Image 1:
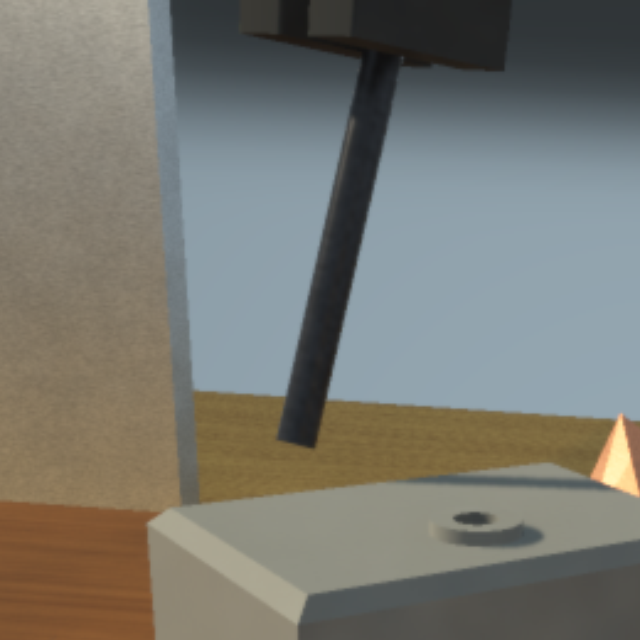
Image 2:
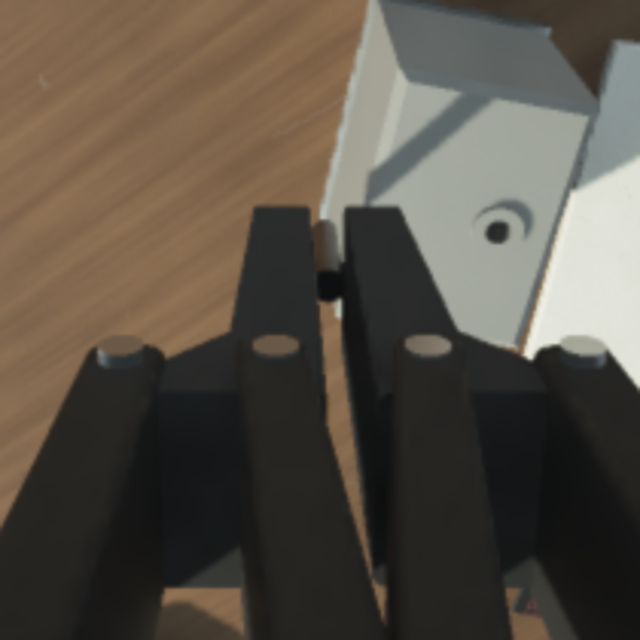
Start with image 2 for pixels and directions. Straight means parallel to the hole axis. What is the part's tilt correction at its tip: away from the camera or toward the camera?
The tip needs 19° toward the camera.
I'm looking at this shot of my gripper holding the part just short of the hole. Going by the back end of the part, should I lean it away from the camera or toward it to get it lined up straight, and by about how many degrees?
Away from the camera, 19°
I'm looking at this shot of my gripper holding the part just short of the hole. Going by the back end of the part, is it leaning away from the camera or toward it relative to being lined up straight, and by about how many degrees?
Toward the camera, 19°
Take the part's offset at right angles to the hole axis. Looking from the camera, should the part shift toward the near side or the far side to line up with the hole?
Far side
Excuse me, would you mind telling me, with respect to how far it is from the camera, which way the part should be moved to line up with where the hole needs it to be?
Farther from the camera
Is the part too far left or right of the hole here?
left
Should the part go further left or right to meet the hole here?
right
